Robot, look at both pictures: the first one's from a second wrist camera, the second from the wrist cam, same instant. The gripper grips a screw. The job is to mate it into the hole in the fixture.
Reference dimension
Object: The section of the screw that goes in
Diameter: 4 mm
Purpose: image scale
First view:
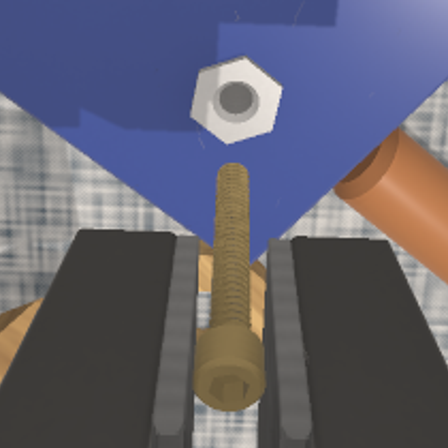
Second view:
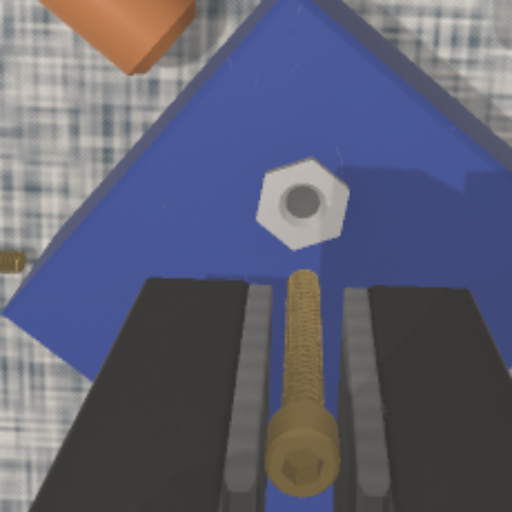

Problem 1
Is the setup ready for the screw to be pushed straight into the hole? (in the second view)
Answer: No. Swing the screw's tail end 3° away from the camera, pivoting on its tip. Then push it straight in.
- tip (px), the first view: (233, 174)
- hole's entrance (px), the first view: (236, 102)
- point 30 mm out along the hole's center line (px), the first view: (236, 246)
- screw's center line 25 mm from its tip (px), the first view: (229, 364)
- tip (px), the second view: (303, 283)
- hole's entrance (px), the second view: (302, 205)
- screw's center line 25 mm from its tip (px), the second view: (302, 445)
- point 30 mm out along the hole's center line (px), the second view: (298, 347)
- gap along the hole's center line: 18.3 mm
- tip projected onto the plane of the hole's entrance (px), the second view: (305, 208)
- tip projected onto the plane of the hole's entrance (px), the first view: (233, 99)
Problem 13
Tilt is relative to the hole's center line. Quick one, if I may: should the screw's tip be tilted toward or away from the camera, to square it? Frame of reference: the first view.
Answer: Away
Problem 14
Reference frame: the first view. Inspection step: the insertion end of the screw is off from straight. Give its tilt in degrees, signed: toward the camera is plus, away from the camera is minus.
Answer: 3°
